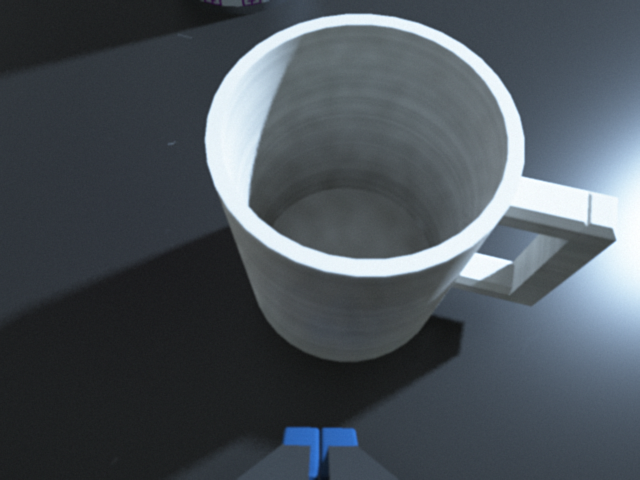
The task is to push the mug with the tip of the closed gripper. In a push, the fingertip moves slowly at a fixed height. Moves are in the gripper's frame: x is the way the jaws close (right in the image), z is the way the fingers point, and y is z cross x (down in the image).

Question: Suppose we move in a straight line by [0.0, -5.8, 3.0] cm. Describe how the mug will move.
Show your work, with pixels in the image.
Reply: The push goes from [319, 442] to [322, 230].
In the image, it goes mostly up.
The center of mass is at [370, 228]. Projected to the push's height, it's at [368, 238].
The push's line passes left of the center of mass.
Pushing up, left of the center of mass, turns it clockwise.
Answer: It slides, and turns clockwise by about 20° (seen from above).
